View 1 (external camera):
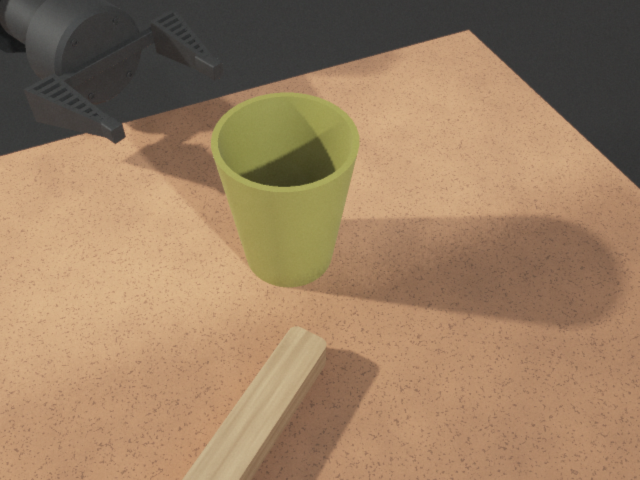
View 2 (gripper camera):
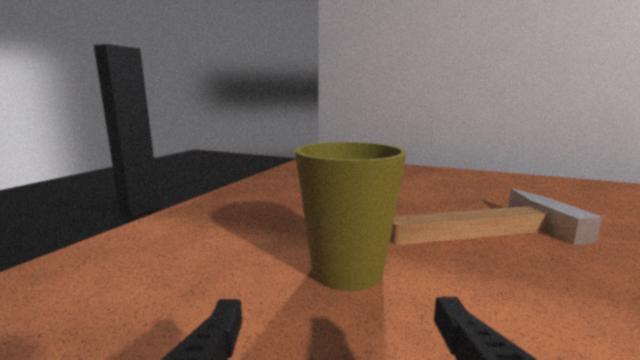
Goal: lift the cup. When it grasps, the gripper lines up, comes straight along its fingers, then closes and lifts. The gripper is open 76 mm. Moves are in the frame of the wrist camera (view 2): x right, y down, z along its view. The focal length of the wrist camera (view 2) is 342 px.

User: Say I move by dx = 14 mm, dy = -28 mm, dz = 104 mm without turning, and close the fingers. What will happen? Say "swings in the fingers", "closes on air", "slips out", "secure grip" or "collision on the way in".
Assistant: secure grip

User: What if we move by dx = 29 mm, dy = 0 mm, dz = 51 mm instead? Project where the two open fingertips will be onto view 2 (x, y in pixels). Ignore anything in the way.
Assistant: [317, 275] and [456, 273]
